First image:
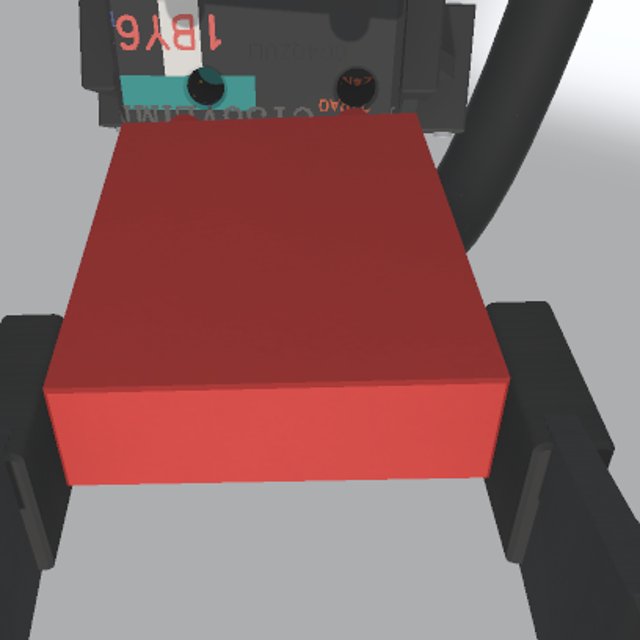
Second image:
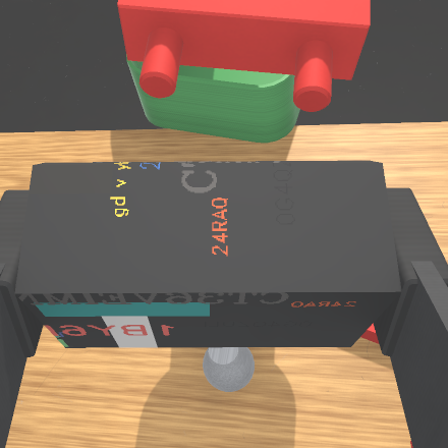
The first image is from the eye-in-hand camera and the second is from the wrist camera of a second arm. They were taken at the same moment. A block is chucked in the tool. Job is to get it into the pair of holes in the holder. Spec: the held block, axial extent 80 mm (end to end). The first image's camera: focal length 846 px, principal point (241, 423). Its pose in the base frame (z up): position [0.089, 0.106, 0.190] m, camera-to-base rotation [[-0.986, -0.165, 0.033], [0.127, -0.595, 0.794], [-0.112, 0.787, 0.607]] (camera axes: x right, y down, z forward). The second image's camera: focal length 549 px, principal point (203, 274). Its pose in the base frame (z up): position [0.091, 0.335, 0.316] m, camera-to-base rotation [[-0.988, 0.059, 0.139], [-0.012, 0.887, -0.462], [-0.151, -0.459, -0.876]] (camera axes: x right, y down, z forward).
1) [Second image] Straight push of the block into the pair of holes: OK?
No. Tilt the block's back end 7° left, pivoting on its tip. Then slide it straight in.
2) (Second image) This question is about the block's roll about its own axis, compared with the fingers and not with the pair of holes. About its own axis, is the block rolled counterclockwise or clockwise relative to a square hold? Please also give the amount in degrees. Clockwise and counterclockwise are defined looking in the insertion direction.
0°
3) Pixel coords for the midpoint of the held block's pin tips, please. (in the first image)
(268, 129)
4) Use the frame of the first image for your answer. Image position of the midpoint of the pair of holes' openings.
(279, 88)
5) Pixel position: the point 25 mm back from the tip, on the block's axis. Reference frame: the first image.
(269, 195)
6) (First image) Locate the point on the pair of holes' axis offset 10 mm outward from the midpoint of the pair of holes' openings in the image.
(274, 108)
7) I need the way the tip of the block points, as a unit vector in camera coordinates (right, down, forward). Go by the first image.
[0.01, -0.67, 0.75]
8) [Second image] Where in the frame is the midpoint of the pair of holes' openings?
(236, 183)
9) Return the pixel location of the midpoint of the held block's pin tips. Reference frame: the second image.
(233, 94)
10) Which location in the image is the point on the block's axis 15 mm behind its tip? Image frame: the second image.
(241, 34)
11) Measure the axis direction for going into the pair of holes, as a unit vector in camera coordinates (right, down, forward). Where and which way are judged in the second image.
[0.00, 0.92, -0.38]
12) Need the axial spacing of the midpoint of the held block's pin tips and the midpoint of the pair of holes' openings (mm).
19.6
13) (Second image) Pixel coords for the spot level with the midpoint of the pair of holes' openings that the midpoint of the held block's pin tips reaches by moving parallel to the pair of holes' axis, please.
(236, 184)
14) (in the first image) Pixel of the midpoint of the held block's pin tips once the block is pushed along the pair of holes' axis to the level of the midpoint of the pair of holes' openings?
(279, 88)
